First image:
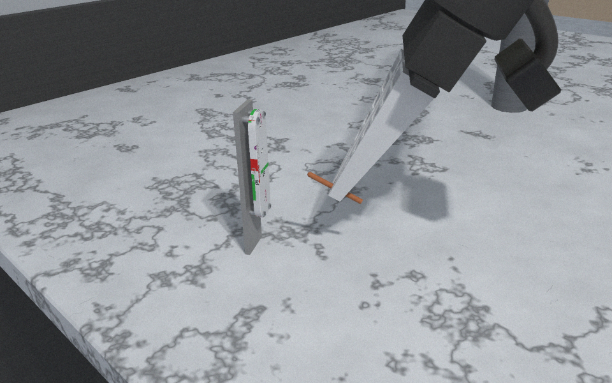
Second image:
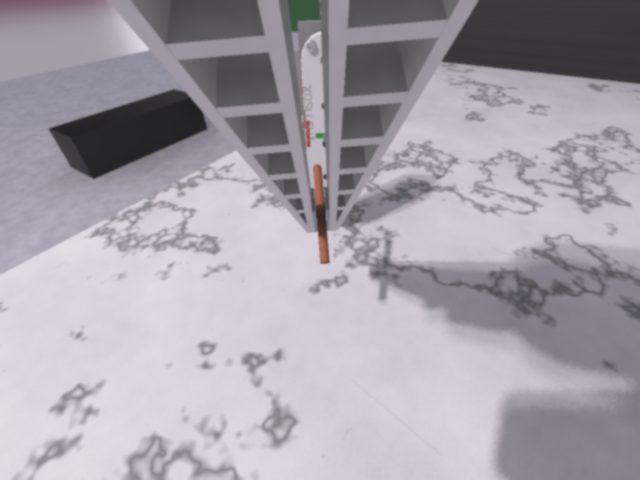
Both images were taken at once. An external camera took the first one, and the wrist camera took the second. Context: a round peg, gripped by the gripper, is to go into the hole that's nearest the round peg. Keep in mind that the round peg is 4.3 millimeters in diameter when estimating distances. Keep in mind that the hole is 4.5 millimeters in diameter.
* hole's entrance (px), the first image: x=263, y=175
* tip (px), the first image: x=307, y=173
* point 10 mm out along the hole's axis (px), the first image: x=275, y=176
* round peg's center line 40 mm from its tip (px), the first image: x=351, y=196
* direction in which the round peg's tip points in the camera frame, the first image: [-0.88, -0.46, -0.14]
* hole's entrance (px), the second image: x=326, y=144
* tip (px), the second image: x=317, y=164
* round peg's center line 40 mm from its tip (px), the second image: x=323, y=242
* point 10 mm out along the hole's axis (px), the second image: x=324, y=151
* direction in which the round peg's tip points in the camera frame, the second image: [-0.07, -0.94, 0.33]
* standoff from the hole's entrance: 38 mm
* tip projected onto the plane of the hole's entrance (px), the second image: x=324, y=133
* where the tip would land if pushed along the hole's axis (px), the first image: x=263, y=168
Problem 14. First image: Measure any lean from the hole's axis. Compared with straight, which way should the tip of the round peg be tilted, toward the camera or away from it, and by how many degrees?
Away from the camera, 23°
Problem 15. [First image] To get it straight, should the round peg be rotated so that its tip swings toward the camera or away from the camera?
Away from the camera
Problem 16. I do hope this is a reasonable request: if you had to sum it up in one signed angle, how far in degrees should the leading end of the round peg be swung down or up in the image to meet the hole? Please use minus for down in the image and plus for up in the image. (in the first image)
-21°
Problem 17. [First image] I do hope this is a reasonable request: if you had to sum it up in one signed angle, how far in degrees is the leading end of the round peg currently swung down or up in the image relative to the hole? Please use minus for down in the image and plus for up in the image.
+21°
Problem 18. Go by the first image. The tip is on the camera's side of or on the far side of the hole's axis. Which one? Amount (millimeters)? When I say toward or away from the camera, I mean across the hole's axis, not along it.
camera's side, 4 mm
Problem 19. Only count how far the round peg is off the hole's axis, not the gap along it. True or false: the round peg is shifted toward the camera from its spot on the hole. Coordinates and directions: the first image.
True
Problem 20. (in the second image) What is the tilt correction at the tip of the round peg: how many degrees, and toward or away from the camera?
27° away from the camera
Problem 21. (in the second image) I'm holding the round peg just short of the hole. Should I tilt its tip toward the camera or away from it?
Away from the camera.
